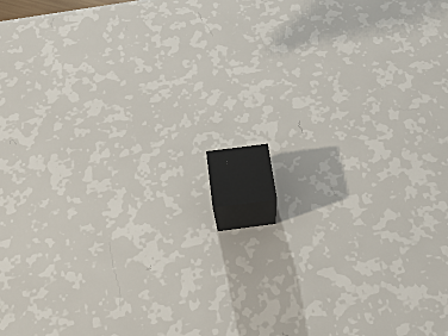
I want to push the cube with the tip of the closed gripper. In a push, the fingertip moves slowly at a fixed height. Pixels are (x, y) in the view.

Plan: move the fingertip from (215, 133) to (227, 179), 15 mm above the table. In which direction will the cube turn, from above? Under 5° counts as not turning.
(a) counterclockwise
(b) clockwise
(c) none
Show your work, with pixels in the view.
In the view, it goes mostly down.
The center of mass is at (242, 188).
The push's line passes left of the center of mass.
Pushing down, left of the center of mass, turns it counterclockwise.
Answer: a
